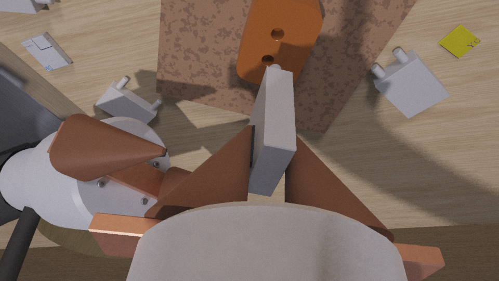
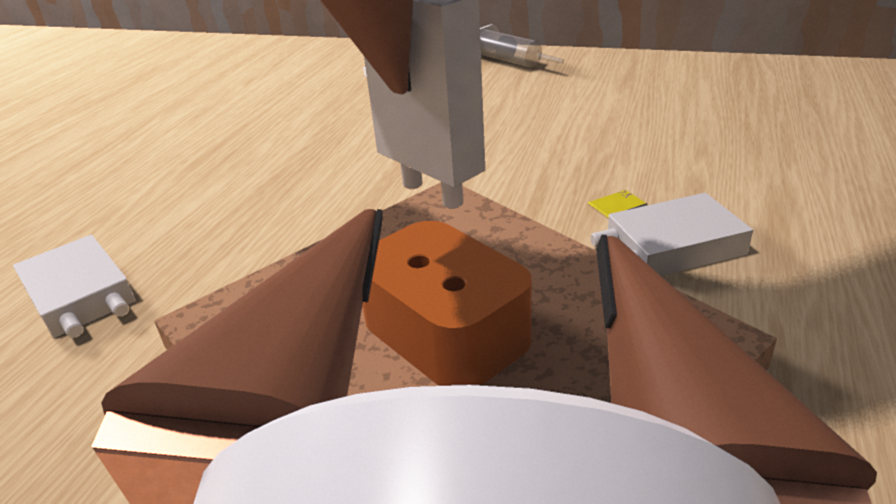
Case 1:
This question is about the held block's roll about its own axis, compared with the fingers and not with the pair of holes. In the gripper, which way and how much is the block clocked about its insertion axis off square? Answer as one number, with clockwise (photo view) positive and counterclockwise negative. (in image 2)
8°

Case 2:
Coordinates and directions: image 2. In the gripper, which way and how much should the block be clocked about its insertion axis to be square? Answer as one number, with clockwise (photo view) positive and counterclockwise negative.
-8°

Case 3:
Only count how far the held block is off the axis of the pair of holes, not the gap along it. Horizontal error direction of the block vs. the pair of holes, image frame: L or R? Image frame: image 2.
R

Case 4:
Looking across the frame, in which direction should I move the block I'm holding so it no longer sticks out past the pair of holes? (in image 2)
To the left.

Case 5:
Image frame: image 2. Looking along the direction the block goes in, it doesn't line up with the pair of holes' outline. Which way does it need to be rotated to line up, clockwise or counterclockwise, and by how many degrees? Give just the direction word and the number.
clockwise 2

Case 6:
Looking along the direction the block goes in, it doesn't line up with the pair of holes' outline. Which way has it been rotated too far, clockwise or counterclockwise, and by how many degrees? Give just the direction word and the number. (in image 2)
counterclockwise 2

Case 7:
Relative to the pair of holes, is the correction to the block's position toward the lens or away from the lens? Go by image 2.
Away from the lens

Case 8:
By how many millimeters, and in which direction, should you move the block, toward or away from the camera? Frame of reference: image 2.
2 mm away from the camera
